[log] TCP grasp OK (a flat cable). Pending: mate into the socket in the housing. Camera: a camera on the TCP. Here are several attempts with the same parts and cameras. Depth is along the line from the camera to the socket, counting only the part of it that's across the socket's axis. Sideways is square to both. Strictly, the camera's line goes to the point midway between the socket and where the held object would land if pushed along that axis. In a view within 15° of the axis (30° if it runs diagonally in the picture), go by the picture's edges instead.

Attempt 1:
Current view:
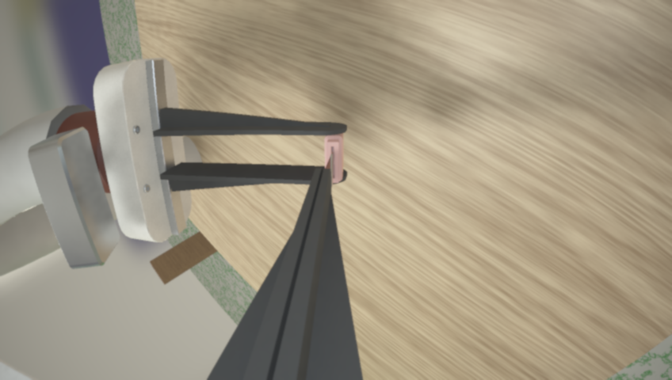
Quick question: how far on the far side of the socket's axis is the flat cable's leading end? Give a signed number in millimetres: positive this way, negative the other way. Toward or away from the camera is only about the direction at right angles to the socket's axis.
2

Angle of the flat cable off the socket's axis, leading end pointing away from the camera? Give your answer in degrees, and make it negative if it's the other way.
1

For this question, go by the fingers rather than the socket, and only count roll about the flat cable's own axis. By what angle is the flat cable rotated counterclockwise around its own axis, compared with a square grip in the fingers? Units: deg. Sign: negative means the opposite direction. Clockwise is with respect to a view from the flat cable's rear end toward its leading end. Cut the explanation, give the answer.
0

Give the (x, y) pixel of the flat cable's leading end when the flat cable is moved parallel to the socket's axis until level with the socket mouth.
[332, 167]

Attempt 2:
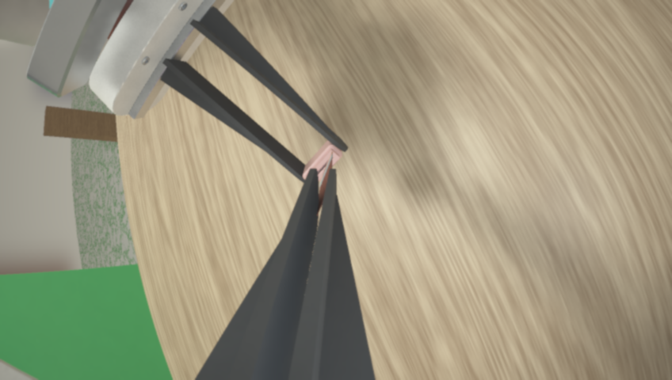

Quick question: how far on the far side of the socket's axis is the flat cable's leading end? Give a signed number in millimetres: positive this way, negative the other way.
-3

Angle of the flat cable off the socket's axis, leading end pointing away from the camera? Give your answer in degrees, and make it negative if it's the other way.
-2

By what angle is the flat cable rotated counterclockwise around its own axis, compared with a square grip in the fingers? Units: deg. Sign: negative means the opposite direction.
-21

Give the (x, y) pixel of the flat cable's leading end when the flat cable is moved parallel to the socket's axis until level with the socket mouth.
[326, 162]

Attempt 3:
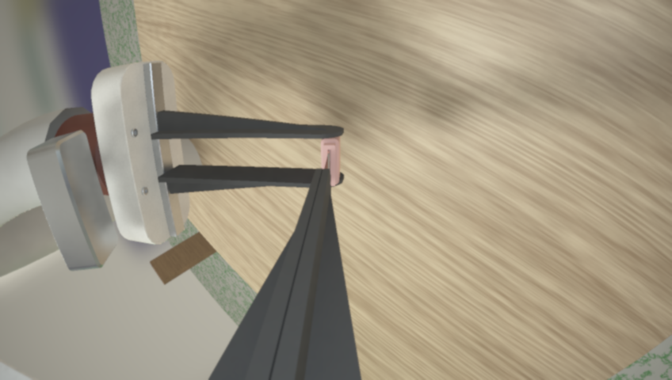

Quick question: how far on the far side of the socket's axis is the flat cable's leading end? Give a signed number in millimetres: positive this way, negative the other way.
0

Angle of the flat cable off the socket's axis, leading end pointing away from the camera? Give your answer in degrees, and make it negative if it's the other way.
0

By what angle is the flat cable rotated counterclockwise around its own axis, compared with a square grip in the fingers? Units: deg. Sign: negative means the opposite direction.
0

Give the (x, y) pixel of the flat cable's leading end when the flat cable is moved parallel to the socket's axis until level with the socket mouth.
[329, 166]

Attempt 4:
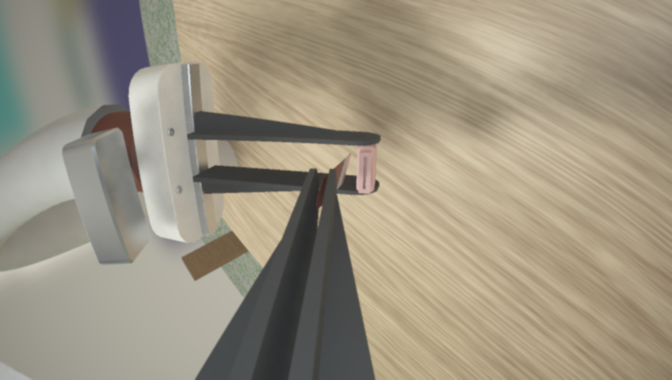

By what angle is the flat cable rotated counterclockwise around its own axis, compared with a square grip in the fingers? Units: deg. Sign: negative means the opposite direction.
-15

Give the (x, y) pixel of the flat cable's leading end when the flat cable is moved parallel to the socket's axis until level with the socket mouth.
[346, 168]

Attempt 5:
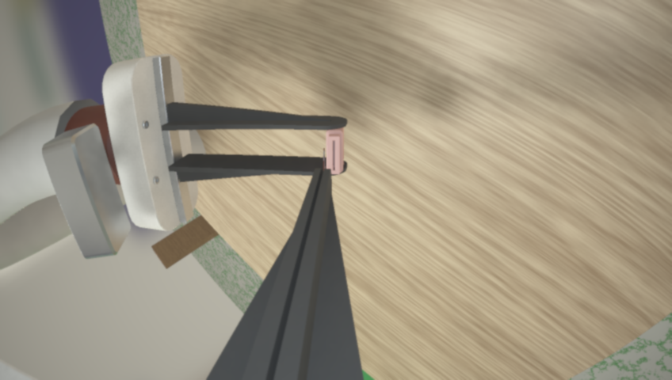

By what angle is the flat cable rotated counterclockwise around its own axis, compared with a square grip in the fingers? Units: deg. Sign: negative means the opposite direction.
0

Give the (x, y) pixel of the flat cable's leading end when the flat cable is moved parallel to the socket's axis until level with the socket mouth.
[326, 155]

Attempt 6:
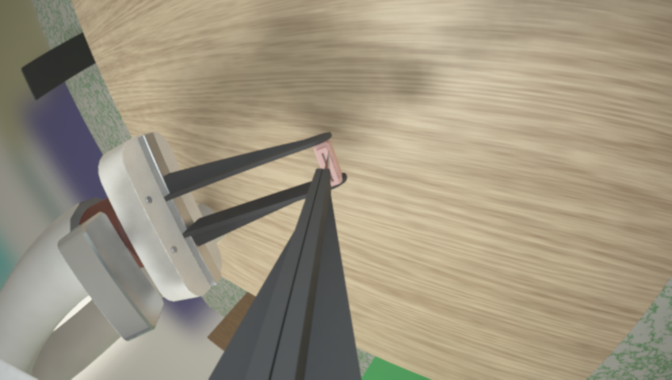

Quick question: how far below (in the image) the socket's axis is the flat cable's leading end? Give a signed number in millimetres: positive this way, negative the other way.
-3

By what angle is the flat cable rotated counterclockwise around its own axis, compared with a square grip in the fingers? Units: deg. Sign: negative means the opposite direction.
0

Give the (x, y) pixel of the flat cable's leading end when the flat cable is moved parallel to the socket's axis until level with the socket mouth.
[329, 160]

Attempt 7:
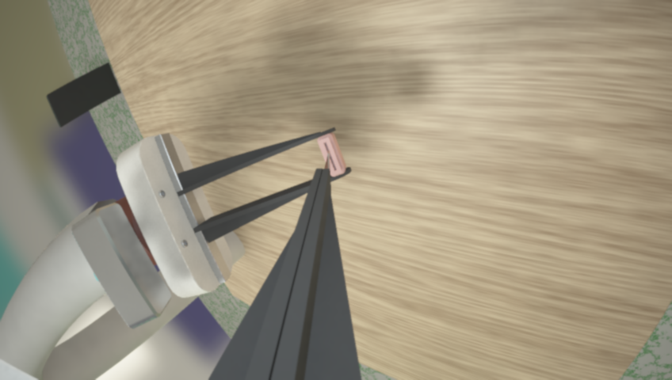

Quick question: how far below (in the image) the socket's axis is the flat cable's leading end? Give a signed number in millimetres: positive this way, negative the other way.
2

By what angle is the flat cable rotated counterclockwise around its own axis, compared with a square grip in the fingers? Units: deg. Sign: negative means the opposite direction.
0

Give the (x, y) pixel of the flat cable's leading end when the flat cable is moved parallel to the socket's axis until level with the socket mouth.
[332, 160]

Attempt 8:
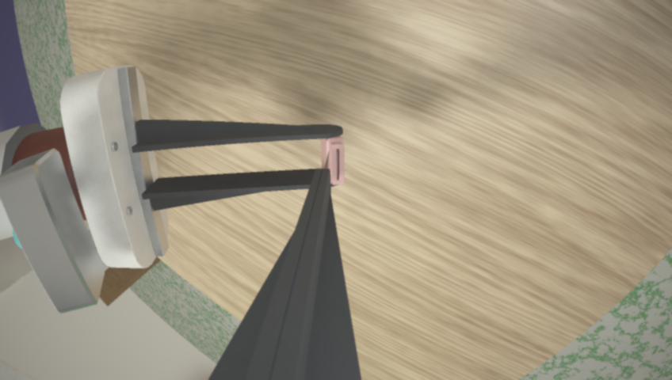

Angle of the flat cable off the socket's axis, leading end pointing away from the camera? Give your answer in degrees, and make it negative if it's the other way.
7

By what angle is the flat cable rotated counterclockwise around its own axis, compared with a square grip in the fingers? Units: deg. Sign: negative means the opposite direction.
0

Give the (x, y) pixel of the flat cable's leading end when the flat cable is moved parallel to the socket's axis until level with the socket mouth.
[329, 165]
